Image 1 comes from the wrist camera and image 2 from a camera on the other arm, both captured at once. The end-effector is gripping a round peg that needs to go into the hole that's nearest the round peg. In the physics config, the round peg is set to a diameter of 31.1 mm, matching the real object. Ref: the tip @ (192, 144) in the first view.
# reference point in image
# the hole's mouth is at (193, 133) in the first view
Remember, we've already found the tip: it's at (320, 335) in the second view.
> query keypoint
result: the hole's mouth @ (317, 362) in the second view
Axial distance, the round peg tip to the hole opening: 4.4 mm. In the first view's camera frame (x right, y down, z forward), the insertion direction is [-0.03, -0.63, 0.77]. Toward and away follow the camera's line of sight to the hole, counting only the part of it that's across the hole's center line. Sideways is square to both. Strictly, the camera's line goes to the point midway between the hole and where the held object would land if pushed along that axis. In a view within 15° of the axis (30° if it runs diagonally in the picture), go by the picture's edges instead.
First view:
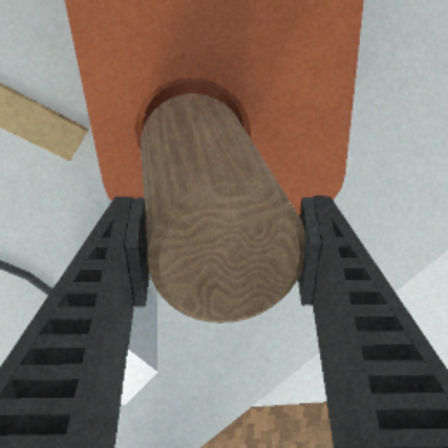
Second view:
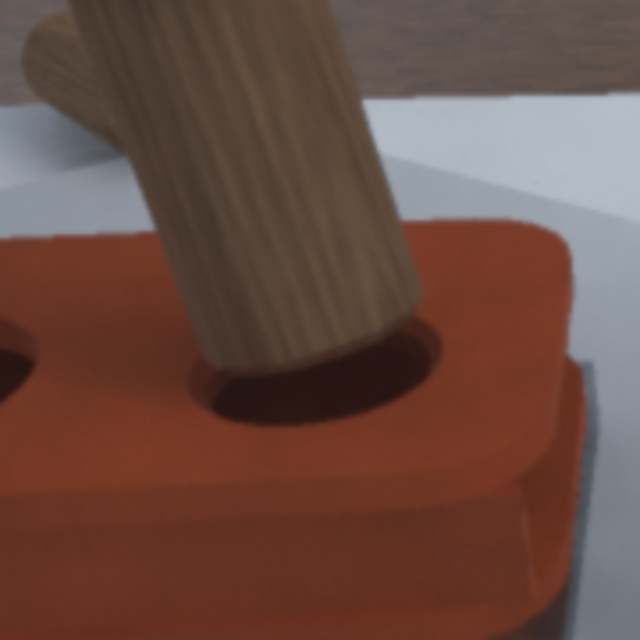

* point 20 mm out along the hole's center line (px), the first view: (190, 167)
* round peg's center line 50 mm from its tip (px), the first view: (214, 210)
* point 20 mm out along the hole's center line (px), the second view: (293, 235)
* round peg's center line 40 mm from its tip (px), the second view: (223, 60)
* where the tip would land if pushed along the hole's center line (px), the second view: (325, 362)
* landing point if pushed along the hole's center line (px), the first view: (193, 137)
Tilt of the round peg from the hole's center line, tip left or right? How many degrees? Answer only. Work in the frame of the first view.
left, 7°
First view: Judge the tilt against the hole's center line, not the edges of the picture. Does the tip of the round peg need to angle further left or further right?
Further right
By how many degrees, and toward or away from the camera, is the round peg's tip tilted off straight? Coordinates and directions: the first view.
12 degrees, away from the camera.
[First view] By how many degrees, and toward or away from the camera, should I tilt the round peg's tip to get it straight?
12 degrees, toward the camera.
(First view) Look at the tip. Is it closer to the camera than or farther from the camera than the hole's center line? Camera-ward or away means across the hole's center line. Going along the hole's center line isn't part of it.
farther
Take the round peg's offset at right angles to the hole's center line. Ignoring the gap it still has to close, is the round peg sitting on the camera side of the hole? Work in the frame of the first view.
No
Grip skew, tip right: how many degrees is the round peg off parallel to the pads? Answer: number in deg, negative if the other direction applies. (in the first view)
-8
